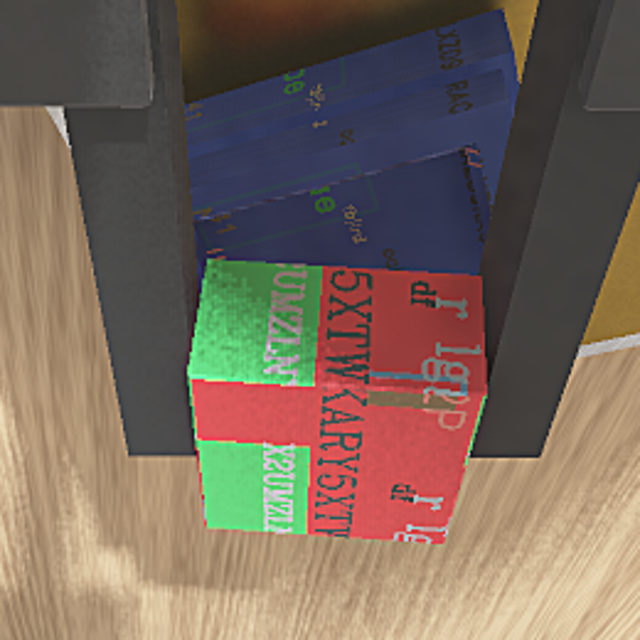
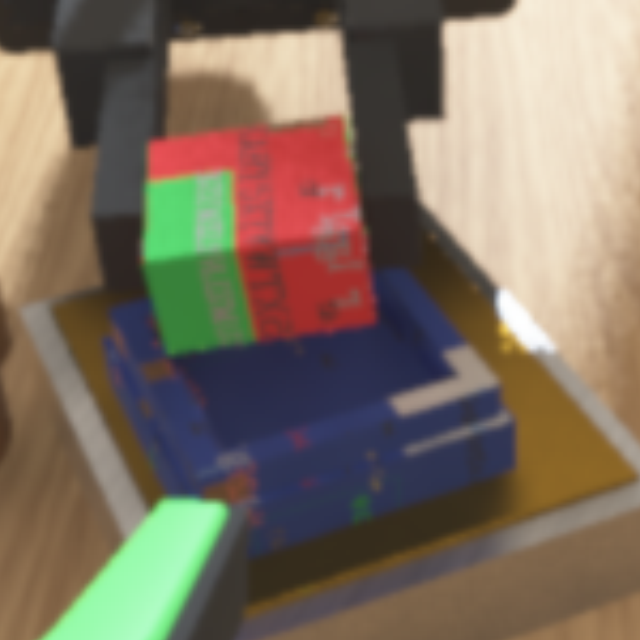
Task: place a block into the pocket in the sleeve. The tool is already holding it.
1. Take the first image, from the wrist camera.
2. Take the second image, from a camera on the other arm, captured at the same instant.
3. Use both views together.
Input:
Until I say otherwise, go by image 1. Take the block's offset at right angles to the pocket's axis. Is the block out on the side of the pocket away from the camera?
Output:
No
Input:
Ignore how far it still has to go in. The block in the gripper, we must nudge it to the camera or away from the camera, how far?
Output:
Away from the camera, 3.0 mm.
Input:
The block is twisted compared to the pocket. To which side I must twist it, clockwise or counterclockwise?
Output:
Counterclockwise
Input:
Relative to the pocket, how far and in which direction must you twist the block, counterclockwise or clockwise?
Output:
Twist it 19° counterclockwise.
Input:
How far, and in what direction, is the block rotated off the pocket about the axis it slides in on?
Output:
19 degrees clockwise
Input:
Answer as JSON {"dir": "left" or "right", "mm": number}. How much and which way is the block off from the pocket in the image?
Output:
{"dir": "left", "mm": 3.6}
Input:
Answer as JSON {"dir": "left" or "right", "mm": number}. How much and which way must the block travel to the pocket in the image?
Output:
{"dir": "right", "mm": 3.6}
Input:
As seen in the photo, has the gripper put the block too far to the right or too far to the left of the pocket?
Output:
It has put it too far to the left.
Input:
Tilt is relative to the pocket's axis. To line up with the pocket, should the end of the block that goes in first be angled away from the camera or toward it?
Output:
away
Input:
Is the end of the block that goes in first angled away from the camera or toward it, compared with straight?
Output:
toward
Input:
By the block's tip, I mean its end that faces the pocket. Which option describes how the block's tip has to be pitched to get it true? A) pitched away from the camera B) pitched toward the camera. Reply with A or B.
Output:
A
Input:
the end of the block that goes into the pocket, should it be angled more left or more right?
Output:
left
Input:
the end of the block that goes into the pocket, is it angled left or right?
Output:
right
